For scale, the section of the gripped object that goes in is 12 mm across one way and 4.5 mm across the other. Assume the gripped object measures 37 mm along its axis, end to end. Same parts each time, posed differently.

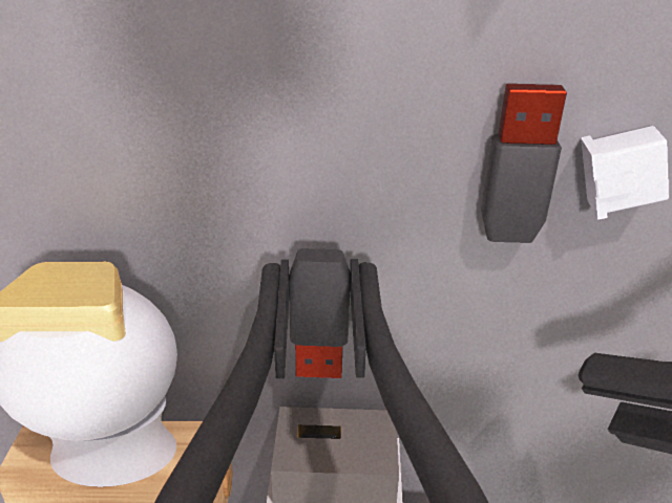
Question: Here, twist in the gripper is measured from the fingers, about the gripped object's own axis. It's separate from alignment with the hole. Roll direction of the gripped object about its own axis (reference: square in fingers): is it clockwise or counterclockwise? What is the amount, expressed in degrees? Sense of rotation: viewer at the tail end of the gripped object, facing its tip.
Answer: 3° clockwise
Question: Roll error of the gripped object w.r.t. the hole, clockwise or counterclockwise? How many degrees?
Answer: 0°
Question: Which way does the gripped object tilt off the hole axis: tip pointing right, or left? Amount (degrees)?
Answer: 0°
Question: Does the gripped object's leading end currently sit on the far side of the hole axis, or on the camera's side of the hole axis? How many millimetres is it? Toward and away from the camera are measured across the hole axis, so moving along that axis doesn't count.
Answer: 0.0 mm
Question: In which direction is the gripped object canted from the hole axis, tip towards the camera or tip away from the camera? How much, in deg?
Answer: 0°
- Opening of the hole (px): (319, 431)
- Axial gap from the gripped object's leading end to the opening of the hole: 22.6 mm

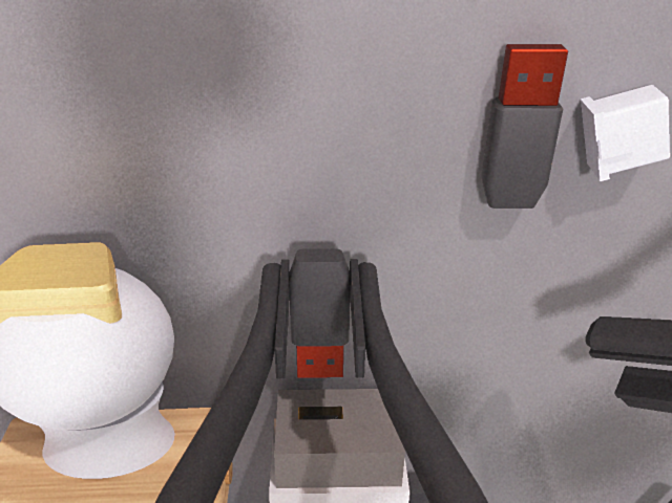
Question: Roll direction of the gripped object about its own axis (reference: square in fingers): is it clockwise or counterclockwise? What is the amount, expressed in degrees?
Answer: 0°
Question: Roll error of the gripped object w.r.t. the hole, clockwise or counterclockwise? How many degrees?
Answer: 0°
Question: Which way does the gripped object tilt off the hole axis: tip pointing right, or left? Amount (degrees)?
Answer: 0°
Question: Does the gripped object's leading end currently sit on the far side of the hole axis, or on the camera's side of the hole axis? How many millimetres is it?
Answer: 0.0 mm
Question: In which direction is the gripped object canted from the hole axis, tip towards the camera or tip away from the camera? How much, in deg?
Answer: 0°
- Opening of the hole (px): (320, 412)
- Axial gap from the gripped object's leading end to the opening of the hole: 15.1 mm

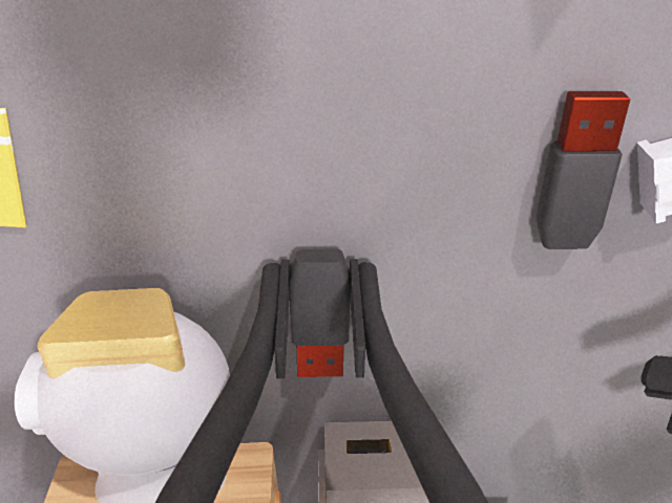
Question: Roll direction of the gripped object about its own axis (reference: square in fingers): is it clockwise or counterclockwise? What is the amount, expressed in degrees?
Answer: 0°
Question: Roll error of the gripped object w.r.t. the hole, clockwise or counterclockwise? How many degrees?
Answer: 1° clockwise
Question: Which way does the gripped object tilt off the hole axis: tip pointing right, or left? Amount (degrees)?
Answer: 0°
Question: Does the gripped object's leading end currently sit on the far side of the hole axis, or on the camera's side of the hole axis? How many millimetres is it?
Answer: 4.4 mm to the far side
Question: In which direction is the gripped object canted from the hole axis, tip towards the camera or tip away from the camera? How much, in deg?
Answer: 0°
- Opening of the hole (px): (368, 446)
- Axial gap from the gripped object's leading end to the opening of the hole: 23.6 mm

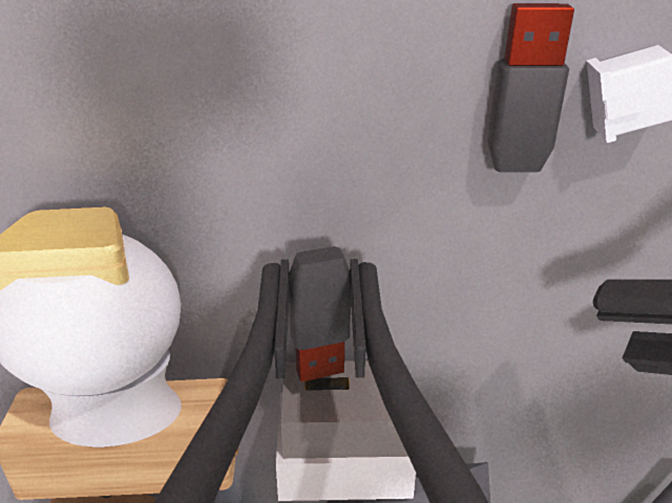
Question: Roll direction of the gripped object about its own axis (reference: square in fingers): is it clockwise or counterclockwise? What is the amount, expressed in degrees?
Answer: 16° counterclockwise
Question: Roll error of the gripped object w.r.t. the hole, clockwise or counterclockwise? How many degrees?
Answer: 16° counterclockwise
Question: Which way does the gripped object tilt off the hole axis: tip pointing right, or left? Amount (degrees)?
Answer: 0°
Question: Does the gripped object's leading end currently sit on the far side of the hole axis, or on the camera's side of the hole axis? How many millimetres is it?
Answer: 4.2 mm to the camera's side
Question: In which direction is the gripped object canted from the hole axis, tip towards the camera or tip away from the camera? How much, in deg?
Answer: 0°
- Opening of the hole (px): (327, 383)
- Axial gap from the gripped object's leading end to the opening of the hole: 8.1 mm

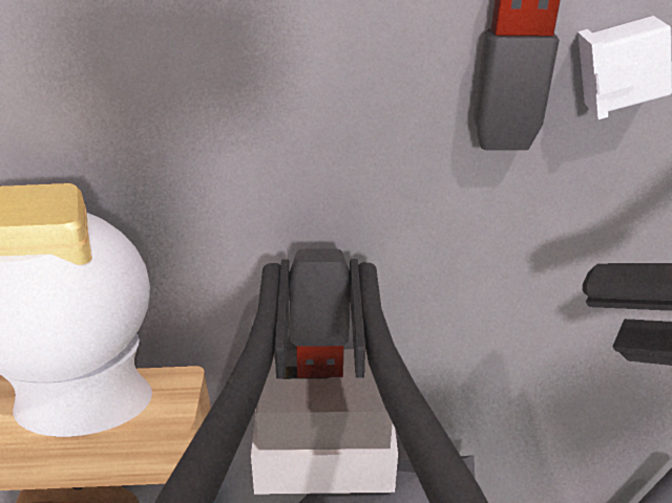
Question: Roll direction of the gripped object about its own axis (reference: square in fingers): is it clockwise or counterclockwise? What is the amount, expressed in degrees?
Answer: 0°
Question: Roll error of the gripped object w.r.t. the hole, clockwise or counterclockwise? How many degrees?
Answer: 0°
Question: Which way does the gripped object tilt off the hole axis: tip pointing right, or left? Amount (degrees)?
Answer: 0°
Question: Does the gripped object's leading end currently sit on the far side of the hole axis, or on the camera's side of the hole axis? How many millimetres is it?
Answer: 0.2 mm to the camera's side
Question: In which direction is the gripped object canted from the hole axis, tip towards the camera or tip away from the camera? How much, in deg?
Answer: 0°
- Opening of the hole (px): (305, 372)
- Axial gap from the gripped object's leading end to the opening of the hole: 0.2 mm

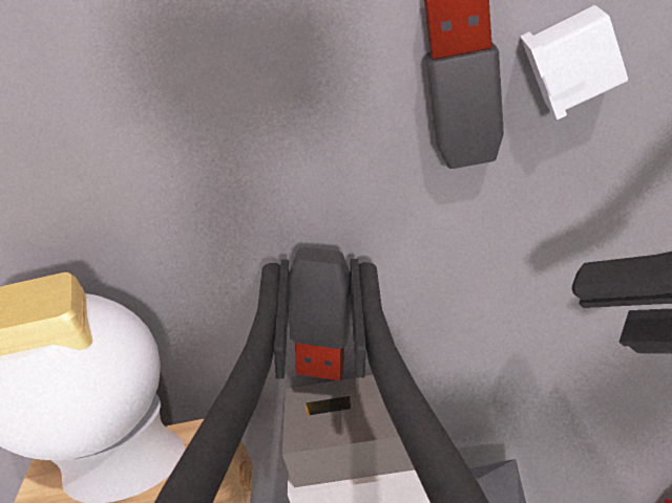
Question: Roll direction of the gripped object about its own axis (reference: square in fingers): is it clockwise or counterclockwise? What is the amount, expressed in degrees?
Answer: 14° clockwise
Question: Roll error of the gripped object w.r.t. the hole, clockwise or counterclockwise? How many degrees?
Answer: 14° clockwise
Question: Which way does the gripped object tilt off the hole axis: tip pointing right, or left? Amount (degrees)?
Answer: 11° left
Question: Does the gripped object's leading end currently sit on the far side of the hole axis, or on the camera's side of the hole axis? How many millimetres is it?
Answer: 1.9 mm to the far side
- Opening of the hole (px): (327, 405)
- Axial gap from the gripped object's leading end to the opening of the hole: 10.7 mm
